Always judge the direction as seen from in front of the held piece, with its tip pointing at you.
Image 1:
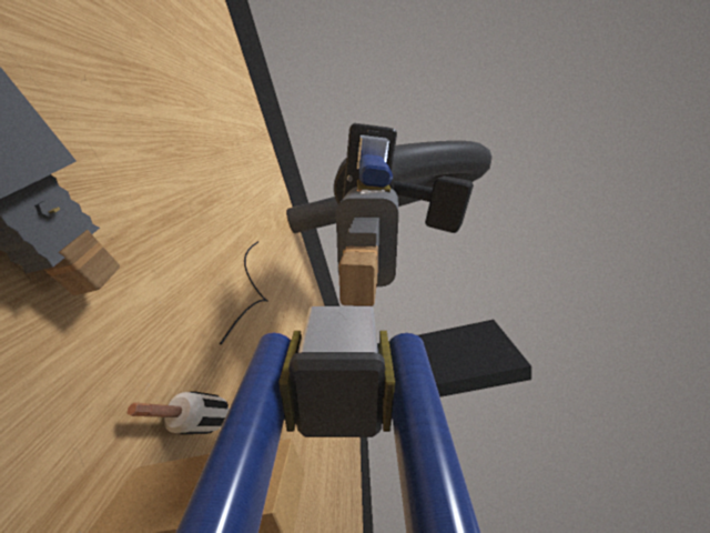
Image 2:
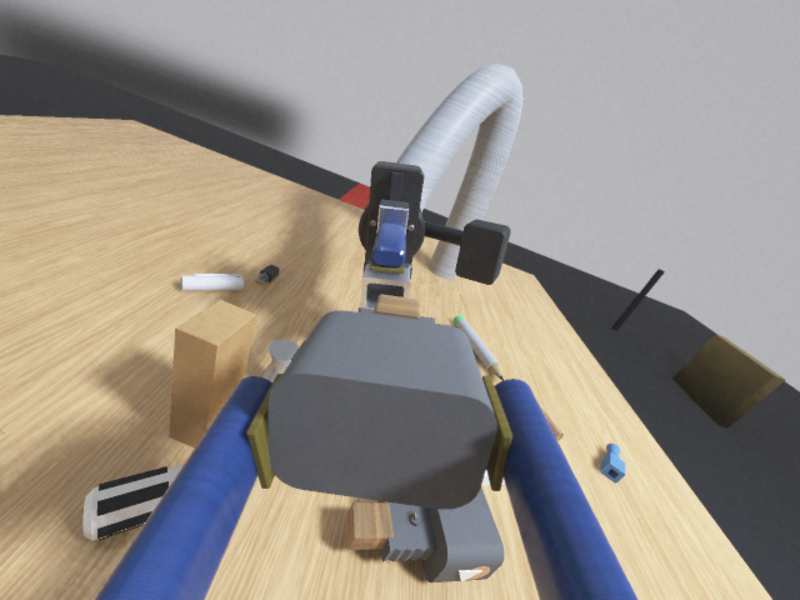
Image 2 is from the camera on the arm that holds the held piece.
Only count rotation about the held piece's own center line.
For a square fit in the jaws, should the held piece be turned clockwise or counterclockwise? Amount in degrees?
clockwise, 7°
